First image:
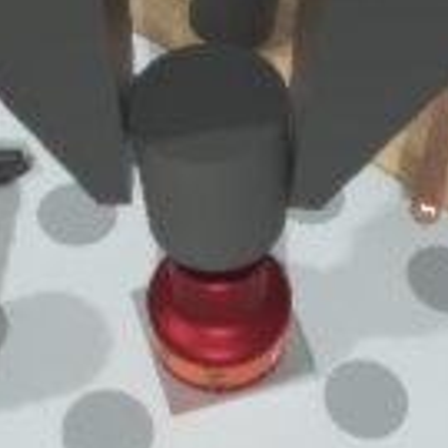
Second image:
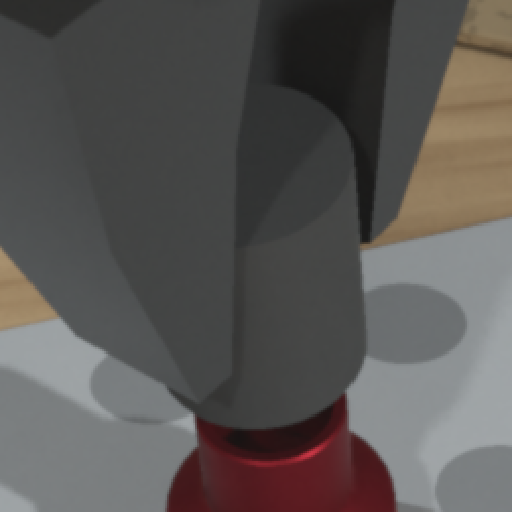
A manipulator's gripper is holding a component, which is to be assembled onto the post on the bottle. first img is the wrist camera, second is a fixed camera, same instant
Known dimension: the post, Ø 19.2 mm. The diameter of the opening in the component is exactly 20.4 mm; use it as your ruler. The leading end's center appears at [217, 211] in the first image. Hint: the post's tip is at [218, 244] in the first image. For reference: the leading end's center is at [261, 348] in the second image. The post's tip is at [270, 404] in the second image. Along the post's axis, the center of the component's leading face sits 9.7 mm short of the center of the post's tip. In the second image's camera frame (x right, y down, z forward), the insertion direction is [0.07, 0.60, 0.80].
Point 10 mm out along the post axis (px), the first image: [217, 213]
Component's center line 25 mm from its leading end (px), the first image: [209, 120]
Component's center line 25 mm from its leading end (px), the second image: [240, 196]
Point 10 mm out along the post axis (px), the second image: [264, 348]
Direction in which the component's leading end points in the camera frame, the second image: [0.09, 0.57, 0.81]
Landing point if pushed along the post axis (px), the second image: [267, 402]
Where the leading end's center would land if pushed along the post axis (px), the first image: [217, 241]

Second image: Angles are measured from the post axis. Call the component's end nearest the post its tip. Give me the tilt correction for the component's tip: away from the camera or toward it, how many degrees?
Toward the camera, 2°

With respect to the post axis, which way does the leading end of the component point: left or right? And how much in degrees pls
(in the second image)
Right, 1 deg

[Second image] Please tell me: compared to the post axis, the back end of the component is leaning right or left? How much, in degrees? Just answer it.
Left, 1 deg

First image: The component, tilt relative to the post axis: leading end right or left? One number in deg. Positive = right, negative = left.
2
